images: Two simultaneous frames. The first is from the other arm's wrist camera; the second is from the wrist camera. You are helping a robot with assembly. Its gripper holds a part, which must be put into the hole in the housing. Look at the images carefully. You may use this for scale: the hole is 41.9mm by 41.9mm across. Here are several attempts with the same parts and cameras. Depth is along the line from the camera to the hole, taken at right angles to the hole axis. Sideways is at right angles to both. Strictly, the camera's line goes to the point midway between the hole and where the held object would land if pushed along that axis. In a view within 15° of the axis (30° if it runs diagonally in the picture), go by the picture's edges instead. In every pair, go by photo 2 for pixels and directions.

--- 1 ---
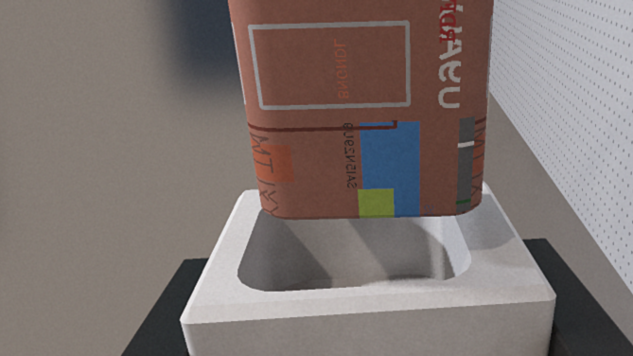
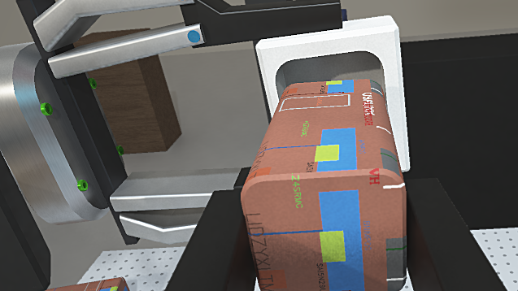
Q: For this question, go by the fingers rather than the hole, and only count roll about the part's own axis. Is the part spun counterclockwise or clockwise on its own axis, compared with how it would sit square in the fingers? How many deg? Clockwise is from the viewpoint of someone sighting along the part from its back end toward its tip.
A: 2° counterclockwise
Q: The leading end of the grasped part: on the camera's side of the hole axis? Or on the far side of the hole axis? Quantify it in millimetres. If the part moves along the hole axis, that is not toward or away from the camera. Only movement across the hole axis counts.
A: 4 mm to the far side
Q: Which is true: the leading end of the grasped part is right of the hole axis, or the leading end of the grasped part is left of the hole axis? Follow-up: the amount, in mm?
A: 1 mm right

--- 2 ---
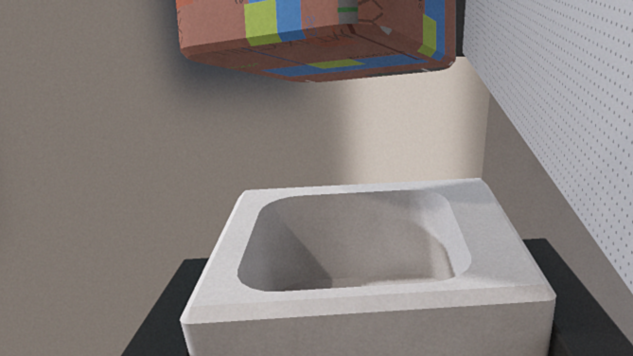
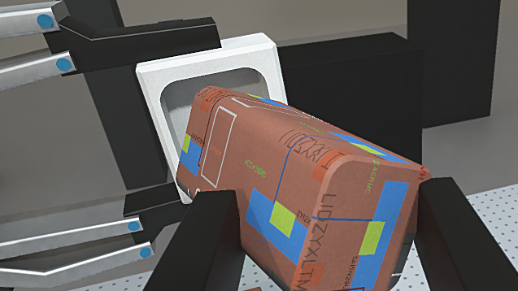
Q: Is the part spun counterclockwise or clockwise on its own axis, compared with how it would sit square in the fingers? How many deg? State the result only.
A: 24° clockwise
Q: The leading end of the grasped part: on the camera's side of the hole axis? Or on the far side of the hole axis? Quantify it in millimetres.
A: 3 mm to the camera's side
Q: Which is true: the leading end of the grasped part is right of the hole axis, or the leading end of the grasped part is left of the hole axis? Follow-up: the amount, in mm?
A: 2 mm right

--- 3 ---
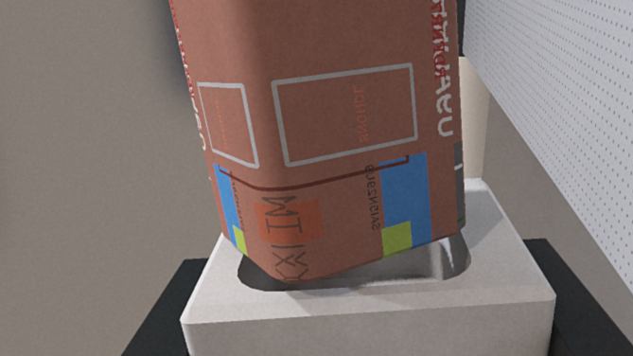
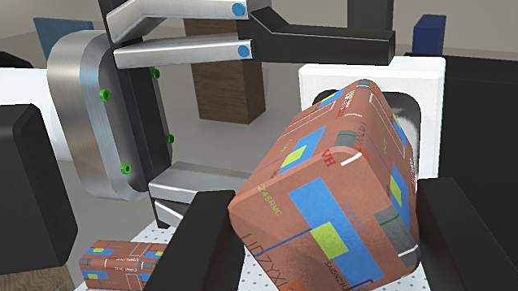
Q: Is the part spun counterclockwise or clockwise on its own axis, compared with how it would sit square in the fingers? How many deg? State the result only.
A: 29° counterclockwise
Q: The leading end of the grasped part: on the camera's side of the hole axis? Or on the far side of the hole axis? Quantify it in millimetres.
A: 0 mm
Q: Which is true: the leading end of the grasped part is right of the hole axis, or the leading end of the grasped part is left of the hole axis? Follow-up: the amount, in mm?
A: 5 mm left

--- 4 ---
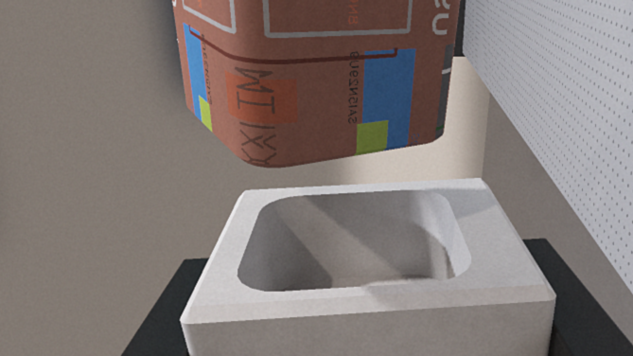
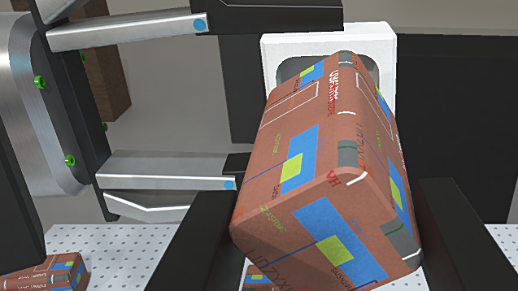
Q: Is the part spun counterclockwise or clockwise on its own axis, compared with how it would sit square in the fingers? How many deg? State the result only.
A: 30° counterclockwise
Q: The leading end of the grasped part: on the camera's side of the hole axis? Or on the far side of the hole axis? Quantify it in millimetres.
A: 6 mm to the camera's side
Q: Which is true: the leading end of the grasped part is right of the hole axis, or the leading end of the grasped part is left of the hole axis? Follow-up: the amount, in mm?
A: 1 mm right

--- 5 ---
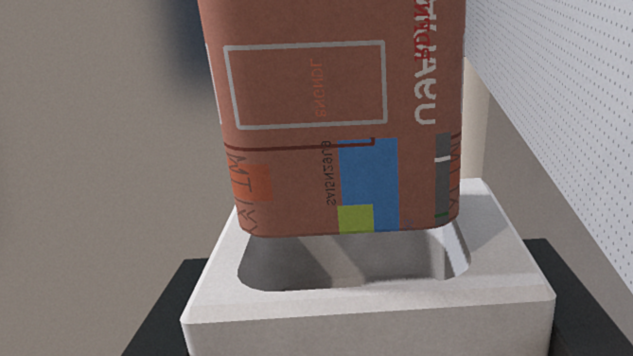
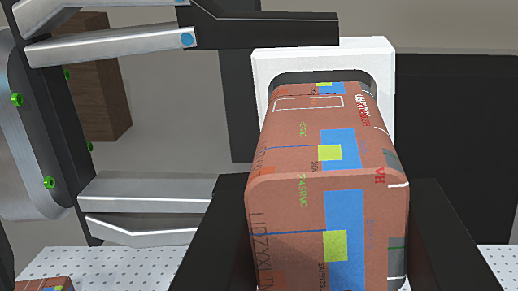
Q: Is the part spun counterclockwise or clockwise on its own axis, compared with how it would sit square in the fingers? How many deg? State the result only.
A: 0°
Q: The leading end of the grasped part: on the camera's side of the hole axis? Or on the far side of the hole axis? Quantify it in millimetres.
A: 0 mm
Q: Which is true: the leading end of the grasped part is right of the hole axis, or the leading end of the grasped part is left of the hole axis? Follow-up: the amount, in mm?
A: 1 mm left

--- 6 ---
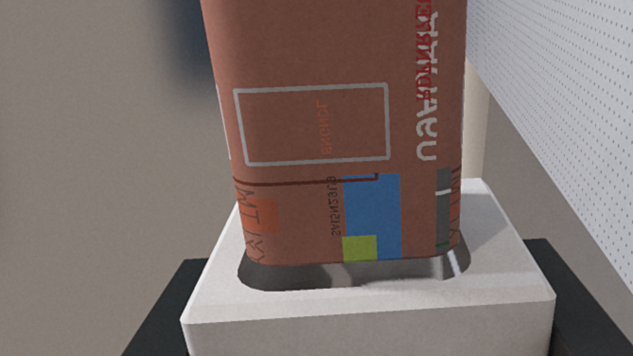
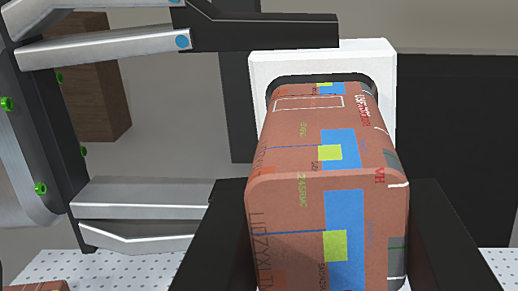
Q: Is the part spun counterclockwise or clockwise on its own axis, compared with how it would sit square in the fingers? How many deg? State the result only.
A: 0°
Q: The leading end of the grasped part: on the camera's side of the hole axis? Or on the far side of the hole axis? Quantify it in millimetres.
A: 0 mm
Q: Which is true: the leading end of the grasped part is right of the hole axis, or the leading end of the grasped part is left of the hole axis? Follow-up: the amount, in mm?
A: 0 mm
